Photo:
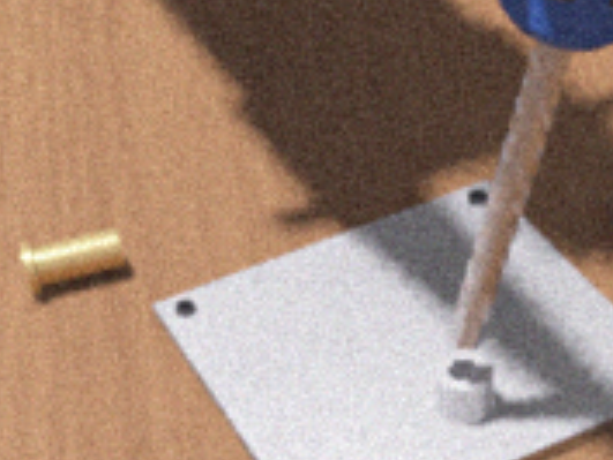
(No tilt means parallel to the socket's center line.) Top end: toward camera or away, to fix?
toward
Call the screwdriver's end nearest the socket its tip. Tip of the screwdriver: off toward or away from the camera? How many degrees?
Toward, 5°
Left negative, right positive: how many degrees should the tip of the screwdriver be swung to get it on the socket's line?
15°
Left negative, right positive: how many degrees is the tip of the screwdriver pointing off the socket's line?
-15°
